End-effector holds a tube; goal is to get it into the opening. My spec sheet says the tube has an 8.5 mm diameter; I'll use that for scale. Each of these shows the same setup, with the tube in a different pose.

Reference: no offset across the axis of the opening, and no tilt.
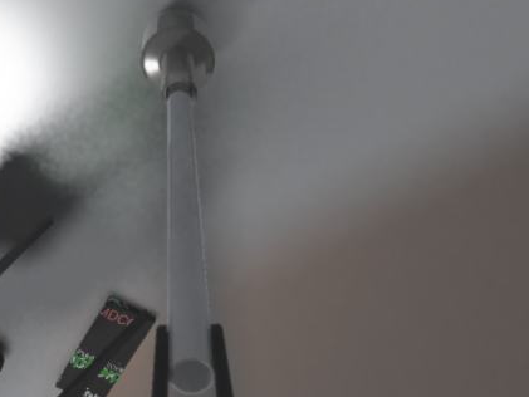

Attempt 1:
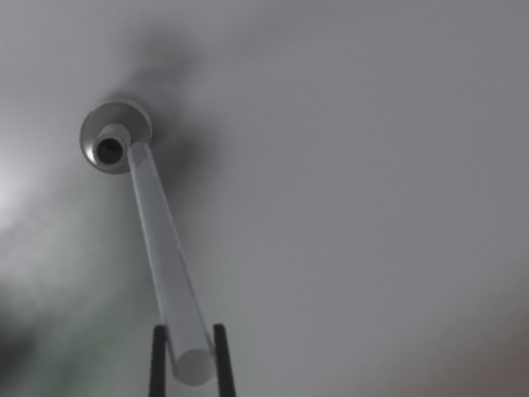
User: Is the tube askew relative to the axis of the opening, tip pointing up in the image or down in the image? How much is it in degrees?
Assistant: Up, 9 deg
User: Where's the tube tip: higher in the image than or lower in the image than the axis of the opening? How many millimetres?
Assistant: Higher, 0.7 mm
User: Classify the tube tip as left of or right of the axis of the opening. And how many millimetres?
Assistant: Right, 11.4 mm
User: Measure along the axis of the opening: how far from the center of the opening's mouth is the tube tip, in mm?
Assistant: Can't tell exactly when looking along the axis: about 0 to 14 mm. A side view would settle it.

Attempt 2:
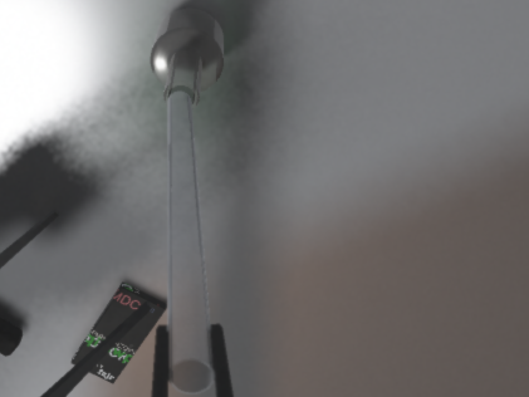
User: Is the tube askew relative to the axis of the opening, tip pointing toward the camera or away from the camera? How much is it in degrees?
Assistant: Away, 3 deg
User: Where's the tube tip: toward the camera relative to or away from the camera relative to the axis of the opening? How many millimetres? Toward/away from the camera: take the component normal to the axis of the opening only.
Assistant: Toward, 2.6 mm
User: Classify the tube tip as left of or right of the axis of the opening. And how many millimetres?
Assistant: Left, 0.5 mm
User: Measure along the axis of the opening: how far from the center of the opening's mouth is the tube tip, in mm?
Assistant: 9.0 mm
